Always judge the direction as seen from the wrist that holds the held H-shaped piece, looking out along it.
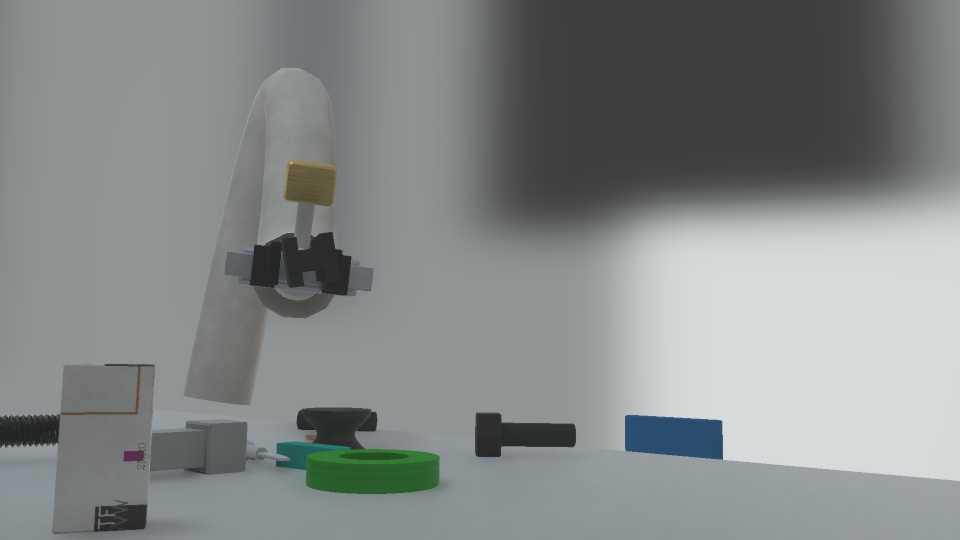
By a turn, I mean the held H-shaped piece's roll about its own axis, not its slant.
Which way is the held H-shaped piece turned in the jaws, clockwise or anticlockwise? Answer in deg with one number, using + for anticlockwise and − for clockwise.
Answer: -16
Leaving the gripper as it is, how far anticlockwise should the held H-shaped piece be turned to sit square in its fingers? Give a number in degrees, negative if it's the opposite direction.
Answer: 16
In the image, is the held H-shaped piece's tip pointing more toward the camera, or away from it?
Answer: toward
